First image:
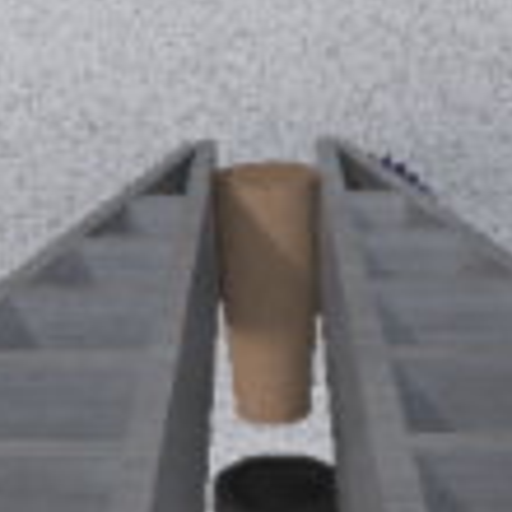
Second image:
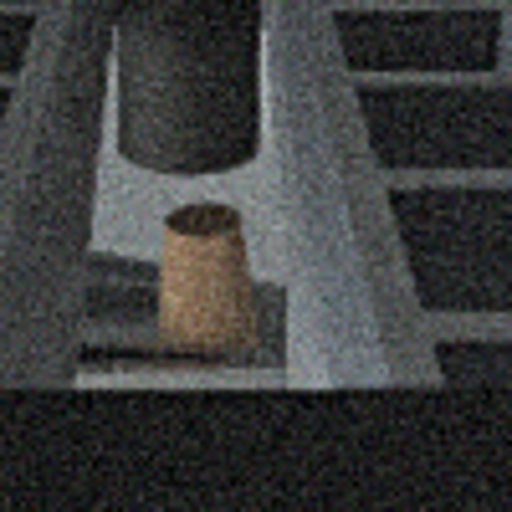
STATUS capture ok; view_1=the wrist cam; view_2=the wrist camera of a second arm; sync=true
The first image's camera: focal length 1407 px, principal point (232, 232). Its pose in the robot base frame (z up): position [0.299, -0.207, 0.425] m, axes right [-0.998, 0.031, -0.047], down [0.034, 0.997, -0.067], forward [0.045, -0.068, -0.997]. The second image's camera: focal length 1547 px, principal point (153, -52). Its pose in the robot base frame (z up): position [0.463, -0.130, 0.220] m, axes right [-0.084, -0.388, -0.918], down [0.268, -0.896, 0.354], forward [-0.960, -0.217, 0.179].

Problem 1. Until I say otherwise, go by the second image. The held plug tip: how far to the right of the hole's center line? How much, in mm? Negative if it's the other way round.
+1.6
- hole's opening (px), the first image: (278, 483)
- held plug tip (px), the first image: (273, 410)
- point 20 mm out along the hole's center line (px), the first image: (272, 327)
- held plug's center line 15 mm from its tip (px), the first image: (269, 290)
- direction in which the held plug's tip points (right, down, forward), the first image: [0.04, 0.96, 0.28]
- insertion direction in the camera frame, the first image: [0.04, 0.95, 0.31]
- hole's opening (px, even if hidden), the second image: (188, 146)
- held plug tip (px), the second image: (203, 219)
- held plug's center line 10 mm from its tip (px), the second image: (206, 299)
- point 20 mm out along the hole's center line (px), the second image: (190, 307)
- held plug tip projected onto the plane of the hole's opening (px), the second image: (202, 147)
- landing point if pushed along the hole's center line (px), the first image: (276, 477)
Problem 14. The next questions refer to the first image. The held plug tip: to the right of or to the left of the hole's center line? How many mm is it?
left, 0.2 mm
